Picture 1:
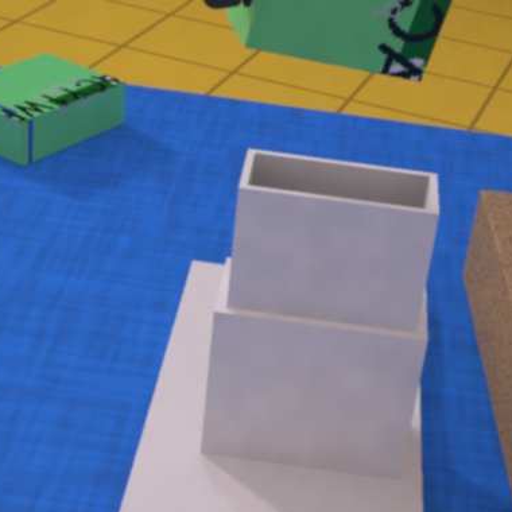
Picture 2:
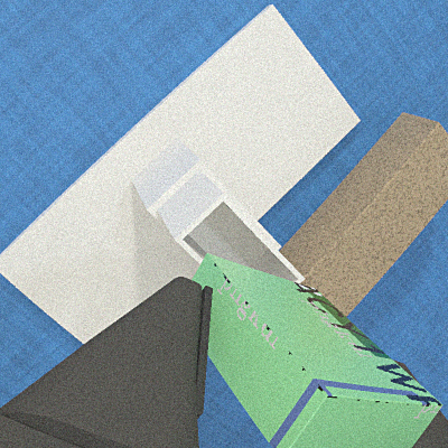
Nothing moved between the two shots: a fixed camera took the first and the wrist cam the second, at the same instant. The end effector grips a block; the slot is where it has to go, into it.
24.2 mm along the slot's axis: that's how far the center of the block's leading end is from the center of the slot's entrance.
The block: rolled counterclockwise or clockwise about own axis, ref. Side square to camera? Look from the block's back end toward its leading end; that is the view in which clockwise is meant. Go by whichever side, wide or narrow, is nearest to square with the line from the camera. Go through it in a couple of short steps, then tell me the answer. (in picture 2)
Across its leading end, its midline runs from (235, 321) to (265, 272)
Square to the camera, that would run from (226, 316) to (273, 278)
So it's rolled about 26° counterclockwise
Final answer: Counterclockwise

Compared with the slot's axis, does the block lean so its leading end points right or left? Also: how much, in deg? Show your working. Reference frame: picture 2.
Leading end at (250, 297)
30 mm back along its center line: (328, 385)
If it were straight, that would be at (309, 372)
The difference has a component of 21.4 px right
At about 5.51 px/mm, that's 21.4 / 5.51 = 3.9 mm
Its back end leans asin(3.9 / 30) = 7° that way, so its leading end points left
Final answer: Left, 7°

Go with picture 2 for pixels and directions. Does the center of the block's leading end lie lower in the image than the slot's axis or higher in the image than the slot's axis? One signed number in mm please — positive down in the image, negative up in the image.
-2.4

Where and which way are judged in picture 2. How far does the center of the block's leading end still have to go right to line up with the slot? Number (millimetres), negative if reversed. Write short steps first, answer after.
Leading end at (250, 297), slot at (243, 260)
Gap along the axis ≈ 24.2 mm
Pushed straight in, it lands at (218, 255)
Its miss has a component of 25.1 px left
Scale that way ≈ 3.89 px/mm
Offset = 25.1 / 3.89 = 6.5 mm
Final answer: 6.5

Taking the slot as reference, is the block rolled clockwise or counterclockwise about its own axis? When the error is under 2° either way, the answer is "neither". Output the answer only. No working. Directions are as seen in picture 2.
Counterclockwise

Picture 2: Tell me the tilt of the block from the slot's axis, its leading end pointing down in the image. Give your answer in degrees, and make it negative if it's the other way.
-8

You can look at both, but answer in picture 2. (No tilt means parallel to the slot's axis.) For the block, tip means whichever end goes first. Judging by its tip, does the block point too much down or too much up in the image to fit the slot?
up
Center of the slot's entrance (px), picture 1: (340, 180)
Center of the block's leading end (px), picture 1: (323, 48)
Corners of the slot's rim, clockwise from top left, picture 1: (255, 152), (429, 176), (431, 209), (247, 185)
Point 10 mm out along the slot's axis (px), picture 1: (348, 126)
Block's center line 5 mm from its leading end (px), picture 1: (333, 19)
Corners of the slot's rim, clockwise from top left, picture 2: (182, 239), (223, 200), (298, 279), (261, 314)
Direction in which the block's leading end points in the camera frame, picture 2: [-0.48, -0.28, 0.83]
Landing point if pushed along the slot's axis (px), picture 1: (305, 184)
